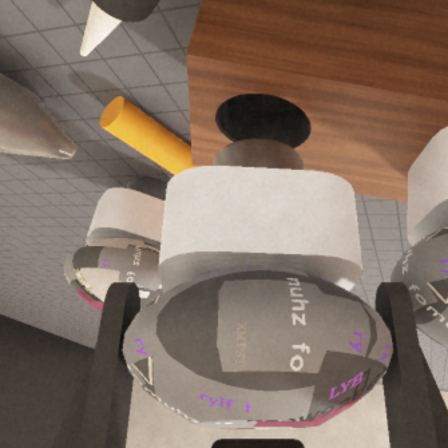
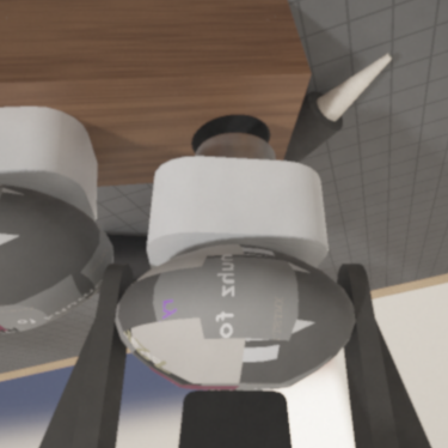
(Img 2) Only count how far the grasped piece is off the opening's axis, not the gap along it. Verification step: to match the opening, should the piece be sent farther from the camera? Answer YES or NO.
YES
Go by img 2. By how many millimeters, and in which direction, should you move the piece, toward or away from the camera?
4.7 mm away from the camera
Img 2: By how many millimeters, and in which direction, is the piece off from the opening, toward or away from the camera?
4.7 mm toward the camera
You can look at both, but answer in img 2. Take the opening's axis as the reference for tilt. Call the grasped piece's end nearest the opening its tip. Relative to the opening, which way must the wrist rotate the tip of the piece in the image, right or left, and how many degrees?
Left, 8 degrees
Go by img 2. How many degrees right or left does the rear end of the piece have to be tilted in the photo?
8° right.
